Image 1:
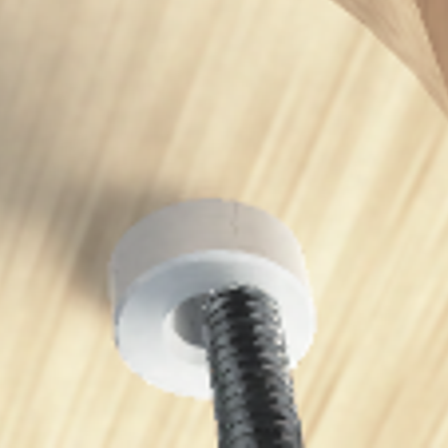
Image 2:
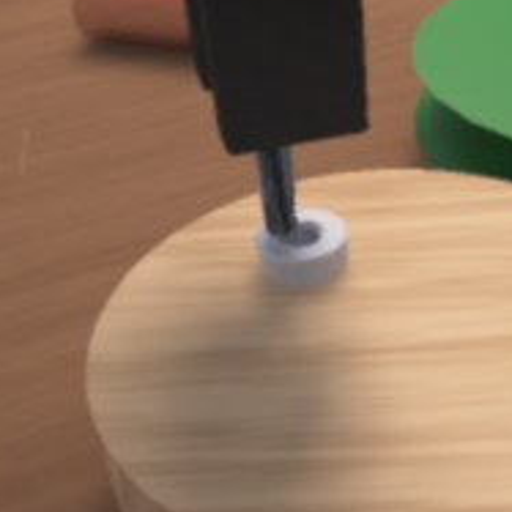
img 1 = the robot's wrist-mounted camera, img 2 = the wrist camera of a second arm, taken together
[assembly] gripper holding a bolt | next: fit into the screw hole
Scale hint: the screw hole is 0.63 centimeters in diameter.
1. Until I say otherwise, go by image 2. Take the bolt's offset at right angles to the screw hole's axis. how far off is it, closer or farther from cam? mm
farther, 1.2 mm

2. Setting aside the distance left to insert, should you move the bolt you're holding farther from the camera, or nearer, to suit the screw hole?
Nearer

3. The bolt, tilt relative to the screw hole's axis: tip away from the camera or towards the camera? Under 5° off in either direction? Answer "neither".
neither
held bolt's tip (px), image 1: (239, 310)
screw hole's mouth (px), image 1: (214, 330)
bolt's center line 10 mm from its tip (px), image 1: (260, 438)
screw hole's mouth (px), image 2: (301, 233)
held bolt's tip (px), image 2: (282, 228)
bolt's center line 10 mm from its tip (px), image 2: (276, 176)
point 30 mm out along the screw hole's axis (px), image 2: (283, 66)
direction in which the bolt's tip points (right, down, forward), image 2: [0.03, 0.76, 0.65]
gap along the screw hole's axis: 0.5 mm
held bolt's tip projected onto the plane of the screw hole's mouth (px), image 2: (282, 230)
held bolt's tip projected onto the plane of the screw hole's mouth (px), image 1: (238, 304)
